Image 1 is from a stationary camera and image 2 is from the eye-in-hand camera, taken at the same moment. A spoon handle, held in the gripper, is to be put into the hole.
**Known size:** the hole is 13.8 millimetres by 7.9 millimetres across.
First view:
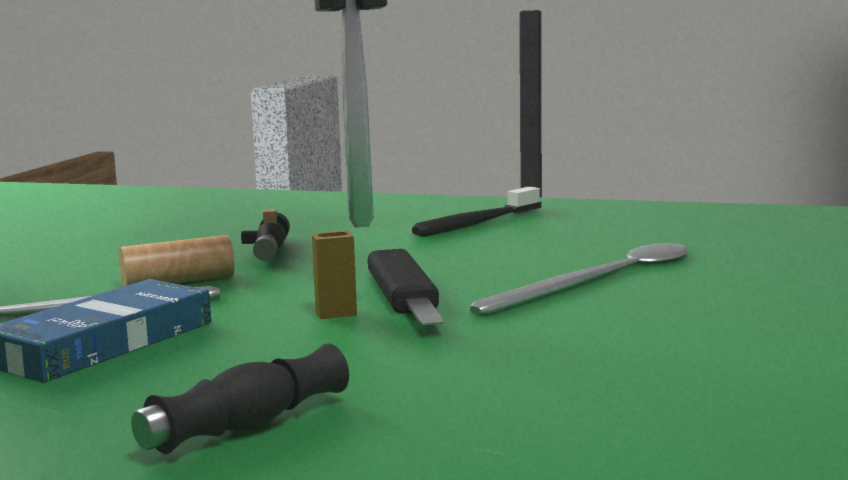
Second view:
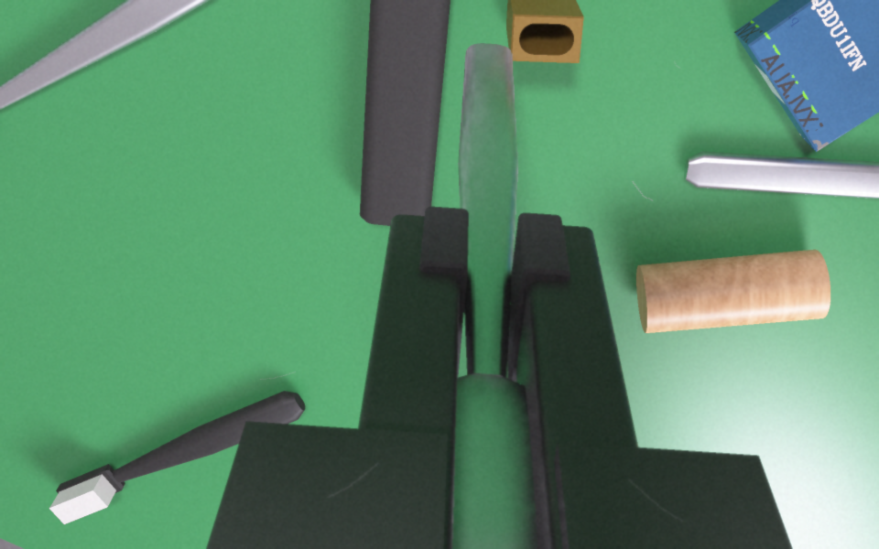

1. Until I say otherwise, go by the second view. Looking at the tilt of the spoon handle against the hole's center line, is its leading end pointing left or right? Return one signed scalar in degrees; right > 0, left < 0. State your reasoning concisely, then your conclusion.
Leading end at (488, 50)
50 mm back along its center line: (488, 137)
If it were straight, that would be at (491, 113)
The difference has a component of 2.4 px left
At about 4.96 px/mm, that's 2.4 / 4.96 = 0.5 mm
Its back end leans asin(0.5 / 50) = 1° that way, so its leading end points right
Final answer: 1
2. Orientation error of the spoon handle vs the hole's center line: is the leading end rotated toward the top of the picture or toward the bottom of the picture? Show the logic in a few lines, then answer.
Leading end at (488, 50)
50 mm back along its center line: (488, 137)
If it were straight, that would be at (491, 113)
The difference has a component of 24.4 px toward the bottom of the picture
At about 4.75 px/mm, that's 24.4 / 4.75 = 5.1 mm
Its back end leans asin(5.1 / 50) = 6° that way, so its leading end points toward the top of the picture
Final answer: Up
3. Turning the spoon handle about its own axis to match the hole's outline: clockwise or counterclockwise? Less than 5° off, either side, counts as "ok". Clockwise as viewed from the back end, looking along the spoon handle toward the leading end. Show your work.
Across its leading end, its midline runs from (475, 49) to (502, 51)
Matched to the hole, that would run from (475, 49) to (502, 50)
So it's rolled about 2° clockwise
Final answer: ok
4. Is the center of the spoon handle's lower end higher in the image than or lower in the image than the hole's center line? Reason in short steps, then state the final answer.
Leading end at (488, 50), hole at (546, 39)
Gap along the axis ≈ 1.9 mm
Pushed straight in, it lands at (488, 48)
Its miss has a component of 9.4 px toward the bottom of the picture
Scale that way ≈ 4.0 px/mm
Offset = 9.4 / 4.0 = 2.4 mm
Final answer: Lower
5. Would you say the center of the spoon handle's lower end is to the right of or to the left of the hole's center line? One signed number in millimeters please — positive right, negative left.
-14.4
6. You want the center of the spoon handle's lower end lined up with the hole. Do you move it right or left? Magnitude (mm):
Right, 14.4 mm
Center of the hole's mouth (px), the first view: (332, 234)
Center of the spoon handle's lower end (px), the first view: (361, 226)
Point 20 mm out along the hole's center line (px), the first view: (330, 191)
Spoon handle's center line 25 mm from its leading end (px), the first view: (359, 172)
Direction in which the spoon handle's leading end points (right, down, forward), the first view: [0.04, 0.99, 0.12]
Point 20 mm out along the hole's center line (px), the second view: (552, 60)
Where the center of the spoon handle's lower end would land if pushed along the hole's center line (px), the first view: (362, 230)
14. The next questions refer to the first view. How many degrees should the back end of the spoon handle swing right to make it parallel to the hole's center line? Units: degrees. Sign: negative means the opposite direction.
1
